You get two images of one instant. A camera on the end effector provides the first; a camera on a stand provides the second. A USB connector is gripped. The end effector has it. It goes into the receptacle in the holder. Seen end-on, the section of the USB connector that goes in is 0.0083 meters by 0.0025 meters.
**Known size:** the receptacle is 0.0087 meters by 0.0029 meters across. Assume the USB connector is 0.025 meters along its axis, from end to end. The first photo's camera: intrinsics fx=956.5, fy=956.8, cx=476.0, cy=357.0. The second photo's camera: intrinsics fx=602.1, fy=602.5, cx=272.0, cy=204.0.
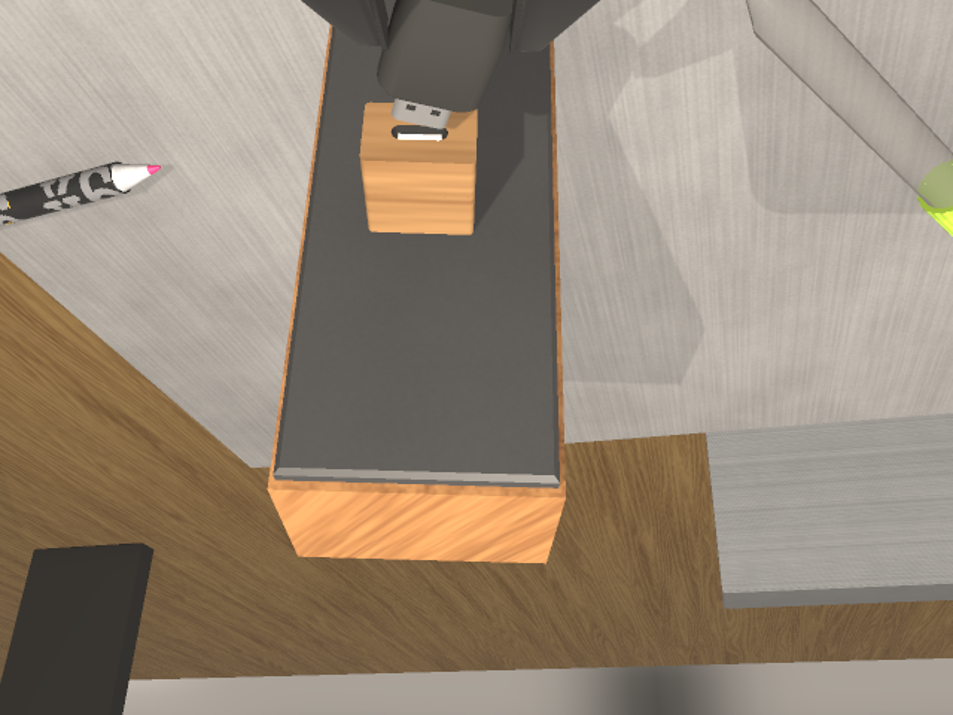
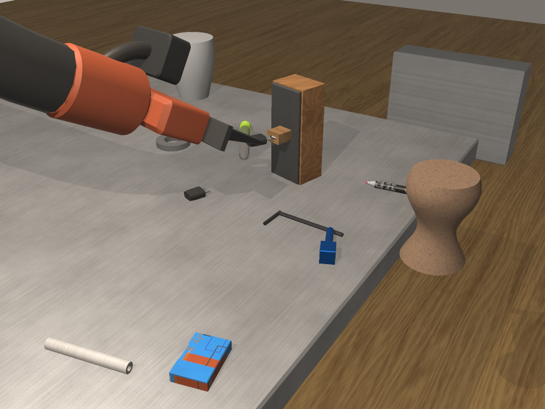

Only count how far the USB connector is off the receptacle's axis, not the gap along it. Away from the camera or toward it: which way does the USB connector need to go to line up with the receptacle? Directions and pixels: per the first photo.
away
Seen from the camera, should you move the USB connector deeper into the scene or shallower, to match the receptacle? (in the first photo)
Deeper
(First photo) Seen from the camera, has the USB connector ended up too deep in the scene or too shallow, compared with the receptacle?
Too shallow
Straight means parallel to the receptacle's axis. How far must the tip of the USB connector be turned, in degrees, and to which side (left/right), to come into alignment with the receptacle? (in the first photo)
15 degrees, right
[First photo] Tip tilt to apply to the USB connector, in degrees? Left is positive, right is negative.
-15°
